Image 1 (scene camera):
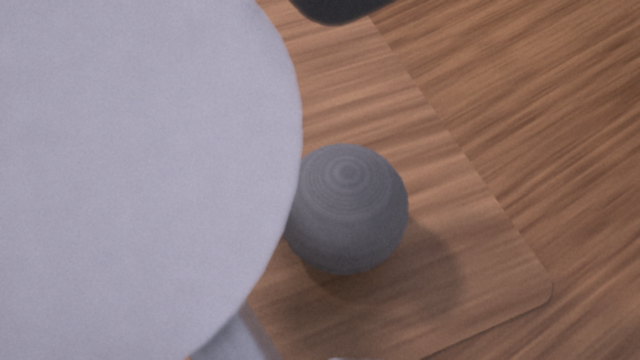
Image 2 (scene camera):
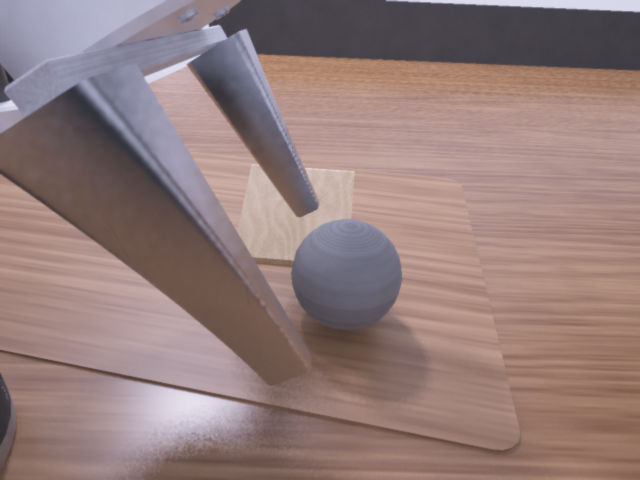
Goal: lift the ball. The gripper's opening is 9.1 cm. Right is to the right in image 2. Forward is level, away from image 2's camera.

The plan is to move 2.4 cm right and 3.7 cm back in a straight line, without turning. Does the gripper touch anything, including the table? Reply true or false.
true
